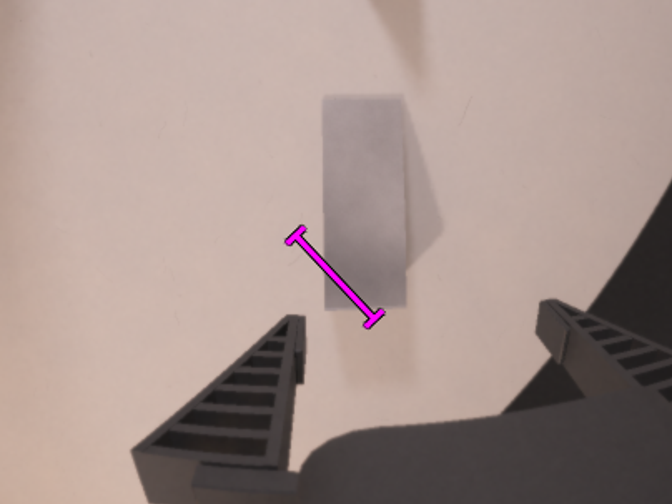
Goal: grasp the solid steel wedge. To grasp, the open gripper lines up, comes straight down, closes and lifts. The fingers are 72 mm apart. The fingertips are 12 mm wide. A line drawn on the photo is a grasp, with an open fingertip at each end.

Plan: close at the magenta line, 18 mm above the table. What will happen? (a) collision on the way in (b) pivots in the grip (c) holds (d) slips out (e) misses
d
